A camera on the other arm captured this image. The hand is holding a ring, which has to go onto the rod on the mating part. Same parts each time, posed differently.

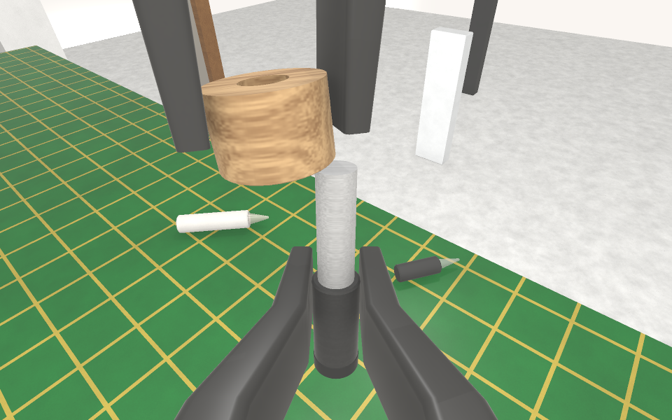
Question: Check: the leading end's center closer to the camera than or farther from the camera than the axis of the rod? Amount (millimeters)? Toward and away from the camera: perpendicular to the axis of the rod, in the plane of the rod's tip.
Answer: Closer, 0.6 mm
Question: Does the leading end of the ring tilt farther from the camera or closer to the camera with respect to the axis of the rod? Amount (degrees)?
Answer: Farther, 2°
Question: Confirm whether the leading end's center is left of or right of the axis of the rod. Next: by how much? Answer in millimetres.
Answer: Left, 13.8 mm
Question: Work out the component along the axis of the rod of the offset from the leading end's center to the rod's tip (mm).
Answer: 2.3 mm

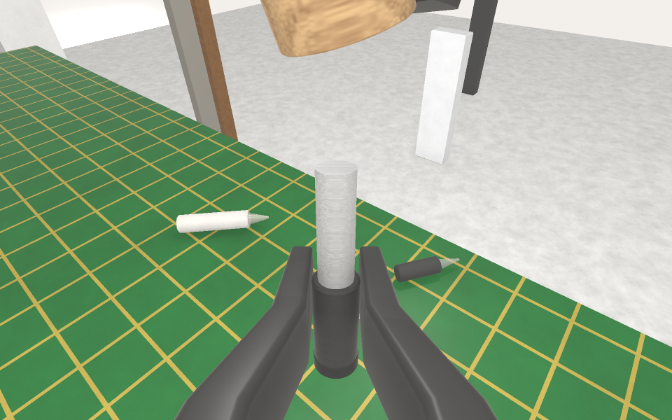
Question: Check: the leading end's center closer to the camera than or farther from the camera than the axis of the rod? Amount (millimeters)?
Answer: Closer, 4.8 mm
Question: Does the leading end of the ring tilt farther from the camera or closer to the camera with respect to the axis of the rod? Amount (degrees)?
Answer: Farther, 10°
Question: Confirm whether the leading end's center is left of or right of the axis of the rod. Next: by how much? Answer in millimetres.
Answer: Right, 2.0 mm
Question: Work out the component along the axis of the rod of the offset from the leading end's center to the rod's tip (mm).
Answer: 30.5 mm
